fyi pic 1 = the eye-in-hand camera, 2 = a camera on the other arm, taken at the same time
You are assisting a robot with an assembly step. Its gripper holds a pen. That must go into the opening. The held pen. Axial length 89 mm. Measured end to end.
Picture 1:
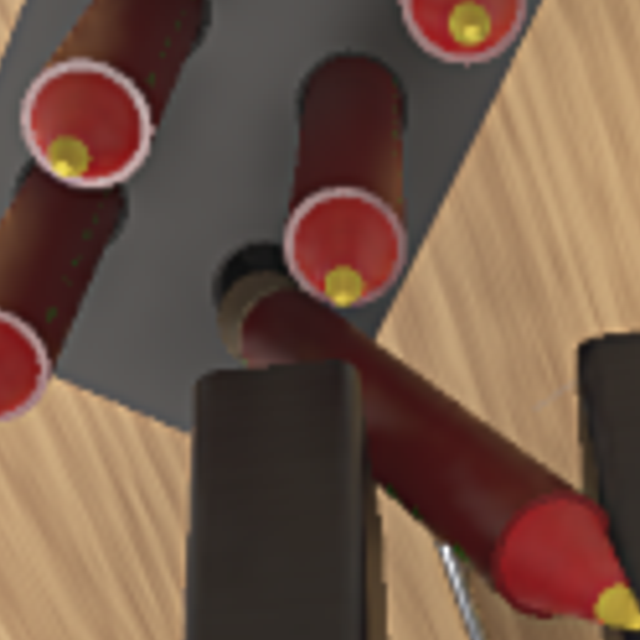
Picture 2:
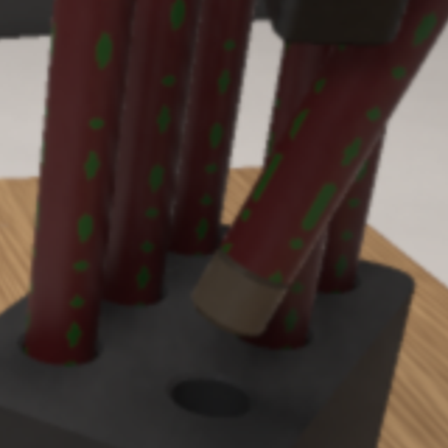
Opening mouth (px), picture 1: (267, 291)
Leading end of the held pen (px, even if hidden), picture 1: (261, 316)
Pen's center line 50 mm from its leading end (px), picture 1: (432, 456)
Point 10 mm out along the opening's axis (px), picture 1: (262, 320)
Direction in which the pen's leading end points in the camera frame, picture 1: [-0.46, -0.36, 0.81]
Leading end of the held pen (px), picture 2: (223, 318)
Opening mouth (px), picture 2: (211, 393)
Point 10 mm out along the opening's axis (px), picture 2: (222, 329)
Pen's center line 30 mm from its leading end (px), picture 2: (340, 118)
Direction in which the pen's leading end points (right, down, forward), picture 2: [-0.38, 0.82, 0.42]
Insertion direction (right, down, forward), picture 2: [-0.03, 0.88, 0.47]
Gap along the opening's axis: 11.2 mm
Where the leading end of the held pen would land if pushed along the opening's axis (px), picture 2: (211, 391)
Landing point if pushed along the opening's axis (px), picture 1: (267, 284)
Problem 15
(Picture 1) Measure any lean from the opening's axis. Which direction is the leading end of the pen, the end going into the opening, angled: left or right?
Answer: left
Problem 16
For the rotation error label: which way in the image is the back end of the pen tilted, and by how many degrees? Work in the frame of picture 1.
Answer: Right, 19.2°
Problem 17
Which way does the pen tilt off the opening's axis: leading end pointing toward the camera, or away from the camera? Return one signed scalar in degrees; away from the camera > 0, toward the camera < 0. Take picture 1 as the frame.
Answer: 7.9
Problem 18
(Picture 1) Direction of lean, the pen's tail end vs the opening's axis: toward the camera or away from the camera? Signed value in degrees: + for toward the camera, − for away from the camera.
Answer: 7.9
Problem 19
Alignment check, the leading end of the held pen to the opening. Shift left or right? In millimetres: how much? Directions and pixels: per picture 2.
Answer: Right, 0.1 mm
